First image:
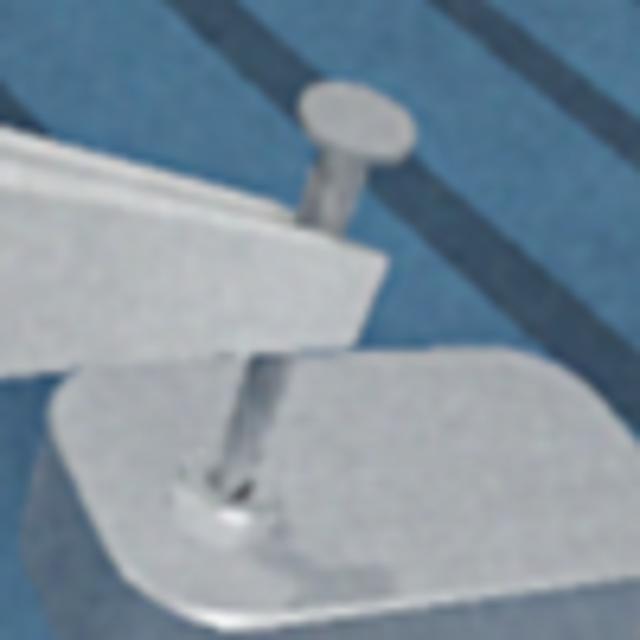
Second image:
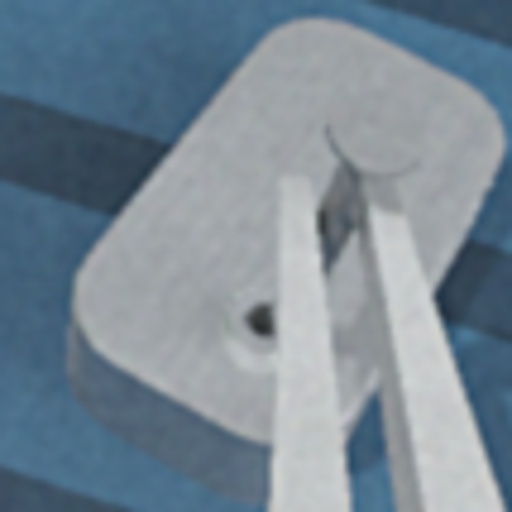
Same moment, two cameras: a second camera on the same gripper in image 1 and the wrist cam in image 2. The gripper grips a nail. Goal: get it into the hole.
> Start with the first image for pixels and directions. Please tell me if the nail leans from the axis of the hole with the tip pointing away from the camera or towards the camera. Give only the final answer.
away
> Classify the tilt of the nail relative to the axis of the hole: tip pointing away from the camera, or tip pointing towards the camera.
away
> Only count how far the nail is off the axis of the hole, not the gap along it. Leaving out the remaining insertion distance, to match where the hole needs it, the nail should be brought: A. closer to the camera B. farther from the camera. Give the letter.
B
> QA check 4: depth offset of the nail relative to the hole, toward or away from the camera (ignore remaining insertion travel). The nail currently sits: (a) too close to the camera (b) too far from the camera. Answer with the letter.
a
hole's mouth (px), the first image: [231, 482]
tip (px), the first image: [226, 499]
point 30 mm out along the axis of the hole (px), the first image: [317, 224]
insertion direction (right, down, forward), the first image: [-0.40, 0.80, 0.45]
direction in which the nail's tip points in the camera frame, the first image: [-0.41, 0.75, 0.52]
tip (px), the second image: [277, 339]
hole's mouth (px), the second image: [265, 320]
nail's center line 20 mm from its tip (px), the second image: [317, 258]
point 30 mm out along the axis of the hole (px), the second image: [312, 169]
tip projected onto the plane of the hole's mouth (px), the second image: [277, 340]
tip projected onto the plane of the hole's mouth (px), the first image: [225, 500]
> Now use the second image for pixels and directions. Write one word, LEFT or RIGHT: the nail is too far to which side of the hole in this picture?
RIGHT
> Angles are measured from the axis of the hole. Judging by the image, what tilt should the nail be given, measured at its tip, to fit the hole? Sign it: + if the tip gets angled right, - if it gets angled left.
3.7°
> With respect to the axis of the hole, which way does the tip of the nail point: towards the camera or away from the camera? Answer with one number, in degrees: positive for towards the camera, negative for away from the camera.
-3.7
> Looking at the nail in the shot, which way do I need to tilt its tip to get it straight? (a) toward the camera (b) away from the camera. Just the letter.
a
